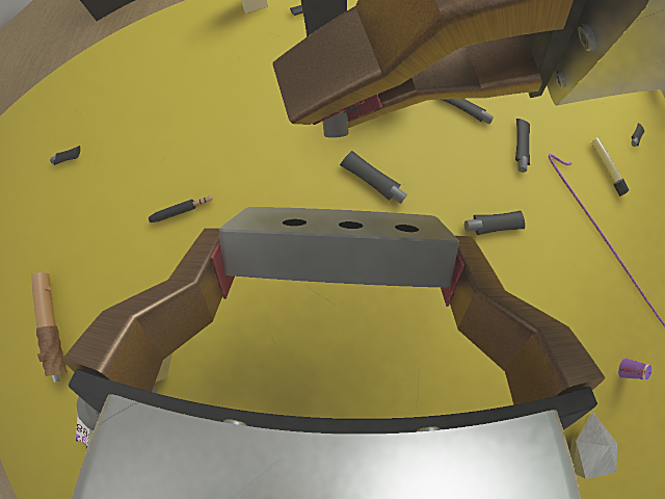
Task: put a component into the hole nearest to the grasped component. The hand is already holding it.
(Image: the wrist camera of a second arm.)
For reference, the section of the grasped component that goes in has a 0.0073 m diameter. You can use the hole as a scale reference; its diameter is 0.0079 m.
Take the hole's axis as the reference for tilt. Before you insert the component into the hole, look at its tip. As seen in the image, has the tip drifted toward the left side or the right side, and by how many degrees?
The right side, 6.2 degrees
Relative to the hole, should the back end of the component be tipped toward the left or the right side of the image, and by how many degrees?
Toward the right side, 6.2 degrees
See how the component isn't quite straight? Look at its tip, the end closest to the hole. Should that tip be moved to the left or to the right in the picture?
Left
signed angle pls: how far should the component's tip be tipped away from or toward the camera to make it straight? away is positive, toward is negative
-11.8°
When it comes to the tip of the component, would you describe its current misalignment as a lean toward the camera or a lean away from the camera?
Away
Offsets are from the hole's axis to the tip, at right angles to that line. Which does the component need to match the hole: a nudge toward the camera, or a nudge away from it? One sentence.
It needs a nudge away from the camera.
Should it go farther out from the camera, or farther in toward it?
Farther out from the camera, 3.1 mm.
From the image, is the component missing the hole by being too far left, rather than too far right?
Yes
